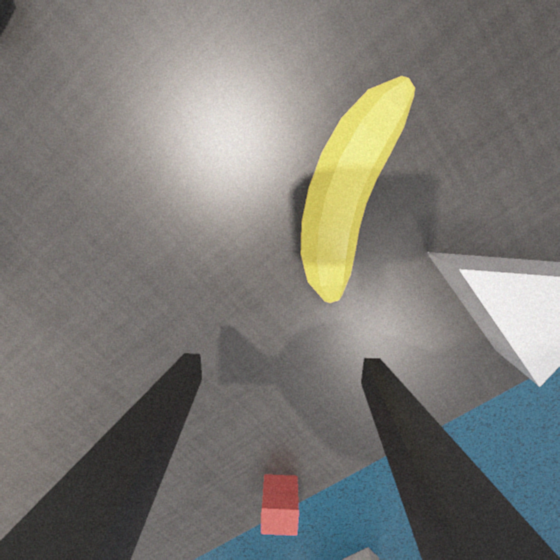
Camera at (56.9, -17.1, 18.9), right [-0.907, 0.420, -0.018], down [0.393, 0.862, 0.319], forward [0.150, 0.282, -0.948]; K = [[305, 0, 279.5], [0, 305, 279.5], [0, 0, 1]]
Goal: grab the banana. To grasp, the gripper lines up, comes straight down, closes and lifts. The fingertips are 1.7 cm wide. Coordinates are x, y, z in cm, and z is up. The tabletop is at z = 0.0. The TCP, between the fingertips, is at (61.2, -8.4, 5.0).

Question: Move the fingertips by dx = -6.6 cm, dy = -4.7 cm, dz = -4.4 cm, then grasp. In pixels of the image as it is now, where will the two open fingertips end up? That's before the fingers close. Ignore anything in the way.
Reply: (277, 221) and (422, 224)

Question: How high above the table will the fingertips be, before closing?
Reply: 0.6 cm

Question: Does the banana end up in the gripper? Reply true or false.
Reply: true
